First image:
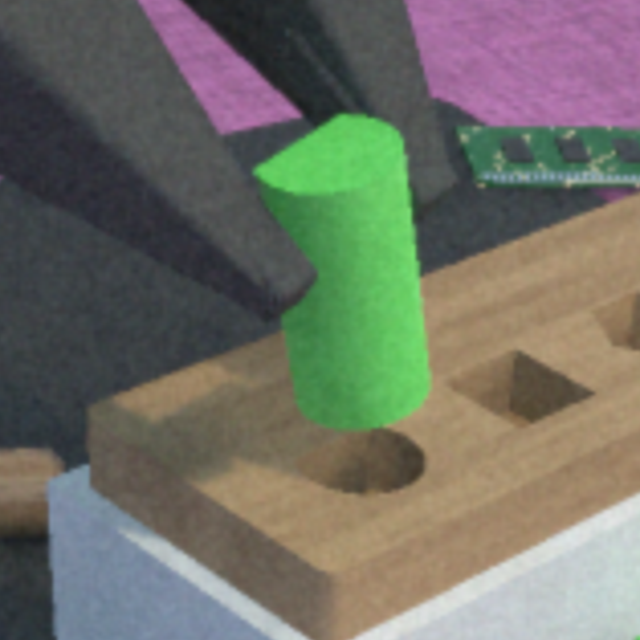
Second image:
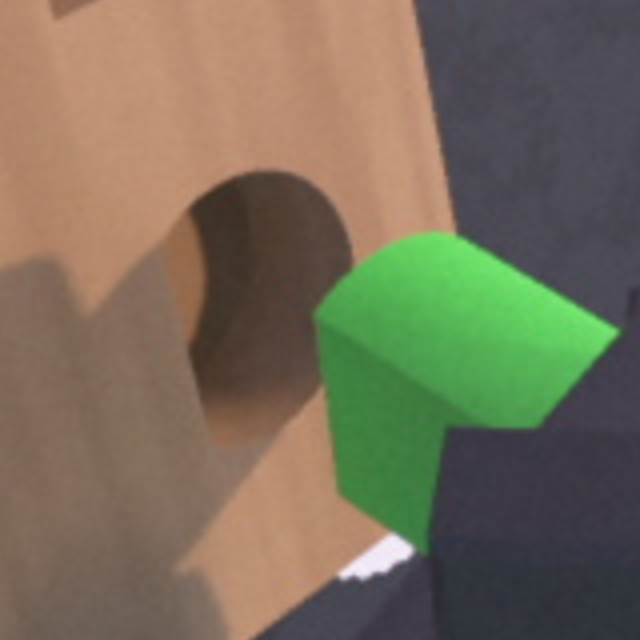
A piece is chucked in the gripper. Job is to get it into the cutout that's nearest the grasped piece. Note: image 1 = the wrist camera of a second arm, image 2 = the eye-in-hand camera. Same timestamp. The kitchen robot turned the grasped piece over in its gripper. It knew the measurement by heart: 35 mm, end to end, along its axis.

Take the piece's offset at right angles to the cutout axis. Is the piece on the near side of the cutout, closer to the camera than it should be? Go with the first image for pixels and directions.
Yes
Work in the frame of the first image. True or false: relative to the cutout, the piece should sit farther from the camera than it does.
True
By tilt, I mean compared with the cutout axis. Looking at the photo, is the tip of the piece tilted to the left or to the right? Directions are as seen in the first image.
To the right.
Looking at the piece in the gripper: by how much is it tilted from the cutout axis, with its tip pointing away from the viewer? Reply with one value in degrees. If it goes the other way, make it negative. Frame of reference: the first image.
6
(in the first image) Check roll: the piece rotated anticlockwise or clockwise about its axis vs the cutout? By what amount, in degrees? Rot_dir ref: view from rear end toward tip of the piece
3° anticlockwise
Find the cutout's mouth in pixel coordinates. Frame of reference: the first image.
(359, 458)
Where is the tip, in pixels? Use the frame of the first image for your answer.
(362, 388)
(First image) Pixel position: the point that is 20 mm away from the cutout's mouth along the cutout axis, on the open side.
(367, 331)
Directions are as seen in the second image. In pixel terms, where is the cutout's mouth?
(249, 310)
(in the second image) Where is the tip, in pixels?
(388, 366)
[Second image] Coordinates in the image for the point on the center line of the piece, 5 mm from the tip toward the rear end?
(441, 400)
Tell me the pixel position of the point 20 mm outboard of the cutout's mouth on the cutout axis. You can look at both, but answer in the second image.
(461, 388)
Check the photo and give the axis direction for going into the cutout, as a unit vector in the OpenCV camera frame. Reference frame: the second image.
[-0.79, -0.27, 0.56]
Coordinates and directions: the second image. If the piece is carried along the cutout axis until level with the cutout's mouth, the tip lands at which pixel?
(264, 320)
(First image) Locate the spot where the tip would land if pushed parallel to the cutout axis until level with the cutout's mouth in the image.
(358, 463)
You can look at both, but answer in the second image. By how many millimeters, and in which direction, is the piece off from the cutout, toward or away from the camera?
2 mm away from the camera
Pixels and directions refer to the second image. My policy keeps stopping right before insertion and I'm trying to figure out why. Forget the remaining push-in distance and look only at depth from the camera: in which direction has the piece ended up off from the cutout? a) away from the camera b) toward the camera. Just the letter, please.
a
